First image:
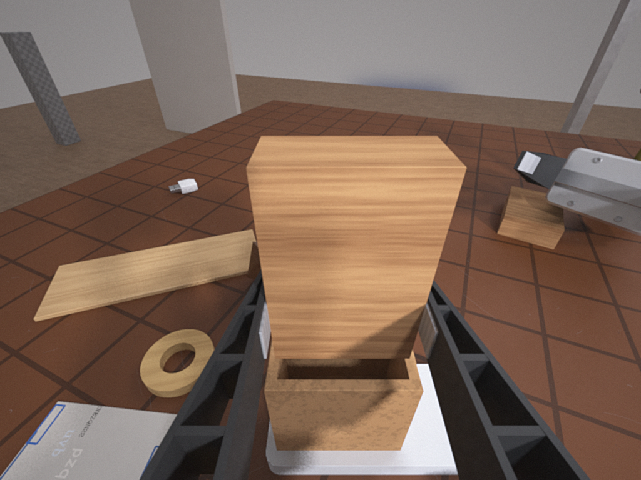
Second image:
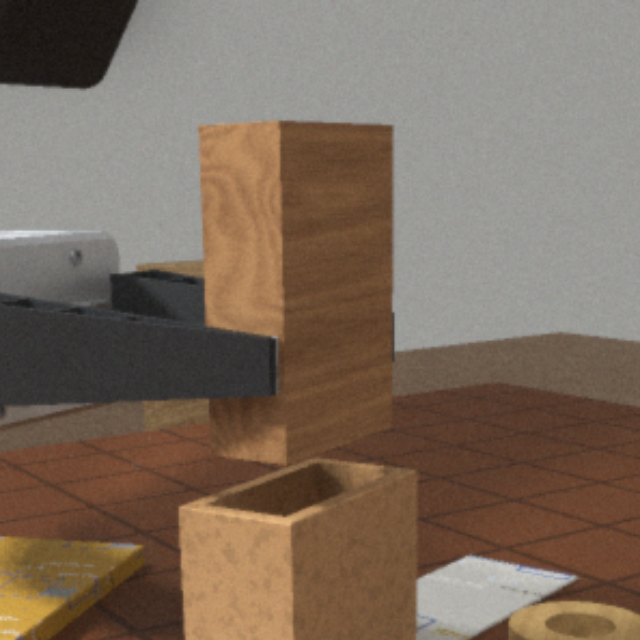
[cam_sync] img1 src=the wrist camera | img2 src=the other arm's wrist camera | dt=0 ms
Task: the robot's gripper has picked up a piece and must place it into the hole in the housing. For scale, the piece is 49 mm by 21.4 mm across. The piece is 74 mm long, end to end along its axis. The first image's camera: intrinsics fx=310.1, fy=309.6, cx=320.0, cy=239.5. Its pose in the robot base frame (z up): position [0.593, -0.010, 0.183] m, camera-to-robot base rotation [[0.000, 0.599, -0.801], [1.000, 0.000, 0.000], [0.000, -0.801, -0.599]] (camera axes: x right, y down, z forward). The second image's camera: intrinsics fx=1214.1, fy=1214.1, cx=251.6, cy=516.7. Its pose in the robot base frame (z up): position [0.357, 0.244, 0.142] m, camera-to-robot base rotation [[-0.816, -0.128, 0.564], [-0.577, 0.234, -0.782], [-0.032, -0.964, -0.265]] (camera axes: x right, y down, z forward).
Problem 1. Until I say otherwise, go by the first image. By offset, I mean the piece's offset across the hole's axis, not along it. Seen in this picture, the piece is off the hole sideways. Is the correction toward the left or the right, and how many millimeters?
Toward the right, 0.8 mm
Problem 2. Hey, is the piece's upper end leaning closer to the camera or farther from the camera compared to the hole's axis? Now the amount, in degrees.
0 degrees
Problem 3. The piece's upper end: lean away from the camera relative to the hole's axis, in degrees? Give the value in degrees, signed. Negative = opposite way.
0
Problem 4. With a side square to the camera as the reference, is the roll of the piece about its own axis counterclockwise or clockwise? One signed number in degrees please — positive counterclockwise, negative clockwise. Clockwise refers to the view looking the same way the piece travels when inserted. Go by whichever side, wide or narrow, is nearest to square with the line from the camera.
6
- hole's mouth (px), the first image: x=341, y=352
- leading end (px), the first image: x=340, y=334
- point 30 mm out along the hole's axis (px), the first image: x=345, y=303
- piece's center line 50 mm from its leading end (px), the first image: x=347, y=229
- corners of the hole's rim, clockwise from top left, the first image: x=282, y=329, x=397, y=329, x=409, y=379, x=276, y=379
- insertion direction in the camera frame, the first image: [0.00, 0.80, 0.60]
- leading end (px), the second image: x=305, y=440
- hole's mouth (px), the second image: x=303, y=487
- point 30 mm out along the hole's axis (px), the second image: x=300, y=367
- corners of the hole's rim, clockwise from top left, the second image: x=203, y=504, x=318, y=461, x=394, y=471, x=285, y=517
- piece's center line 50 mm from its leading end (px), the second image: x=302, y=232
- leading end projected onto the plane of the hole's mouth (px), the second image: x=306, y=486
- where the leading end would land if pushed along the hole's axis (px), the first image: x=339, y=351
